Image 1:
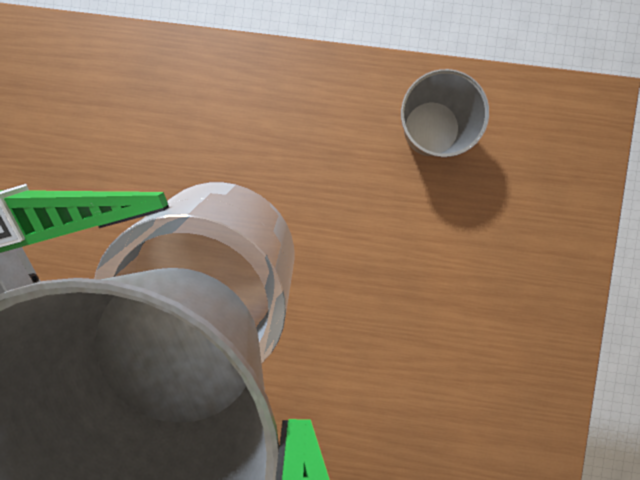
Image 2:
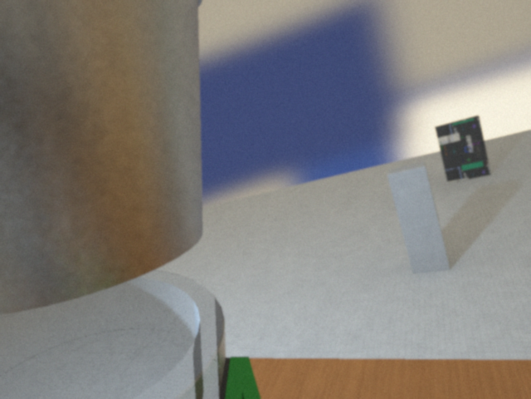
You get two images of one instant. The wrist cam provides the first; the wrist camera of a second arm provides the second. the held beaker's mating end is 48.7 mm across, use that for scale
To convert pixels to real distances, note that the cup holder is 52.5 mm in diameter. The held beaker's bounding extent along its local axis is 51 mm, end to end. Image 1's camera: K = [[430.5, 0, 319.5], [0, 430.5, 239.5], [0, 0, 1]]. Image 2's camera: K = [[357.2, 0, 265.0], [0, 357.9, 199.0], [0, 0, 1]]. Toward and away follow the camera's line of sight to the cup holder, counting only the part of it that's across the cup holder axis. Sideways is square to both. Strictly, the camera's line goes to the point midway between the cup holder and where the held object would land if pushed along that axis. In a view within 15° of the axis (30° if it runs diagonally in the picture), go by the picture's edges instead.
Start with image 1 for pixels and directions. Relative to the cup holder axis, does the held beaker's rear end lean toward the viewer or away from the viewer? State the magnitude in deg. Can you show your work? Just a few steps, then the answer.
If it were straight, the held beaker would be seen about 37° from end-on
It's seen about 29° from end-on
Its rear end leans 37 - 29 = 8° toward the viewer, so its leading end points away from the viewer
So: toward, 8 degrees

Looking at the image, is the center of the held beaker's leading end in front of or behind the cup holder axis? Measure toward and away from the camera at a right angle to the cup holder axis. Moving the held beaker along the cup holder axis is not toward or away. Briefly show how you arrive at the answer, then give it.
Image 1: leading end at (177, 348), cup holder at (189, 307)
Image 2: leading end at (87, 255), cup holder at (80, 331)
Let g be the gap along the axis, d the offset away from image 1's camera, and s the offset to the right in image 1
s ≈ 3.0 mm
In image 1 it looks 11.9 mm out along the axis: 0.53 g + 0.85 d - 0.02 s = 11.9
In image 2 it looks 14.8 mm out along the axis: 0.85 g - 0.51 d + 0.1 s = 14.8
Solving: g = 18.6 mm, d = 2.5 mm
So: behind

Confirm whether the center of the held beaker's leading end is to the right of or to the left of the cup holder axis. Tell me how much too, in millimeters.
right, 3.0 mm

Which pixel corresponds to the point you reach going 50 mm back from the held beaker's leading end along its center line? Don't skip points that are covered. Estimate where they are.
(91, 462)

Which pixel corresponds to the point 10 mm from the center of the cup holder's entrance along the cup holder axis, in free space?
(180, 322)

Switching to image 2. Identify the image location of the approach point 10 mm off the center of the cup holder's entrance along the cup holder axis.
(74, 291)

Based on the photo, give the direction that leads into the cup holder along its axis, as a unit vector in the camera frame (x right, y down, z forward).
[0.00, 0.97, 0.26]

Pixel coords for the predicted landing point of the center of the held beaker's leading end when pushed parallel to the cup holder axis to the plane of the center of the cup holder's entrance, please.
(98, 331)

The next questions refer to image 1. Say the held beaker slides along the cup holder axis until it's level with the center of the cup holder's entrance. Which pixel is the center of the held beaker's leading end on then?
(194, 317)

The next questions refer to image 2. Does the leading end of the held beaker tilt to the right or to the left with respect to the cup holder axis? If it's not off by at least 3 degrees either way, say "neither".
right

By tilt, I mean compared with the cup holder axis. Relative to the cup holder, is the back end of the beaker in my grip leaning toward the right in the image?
No
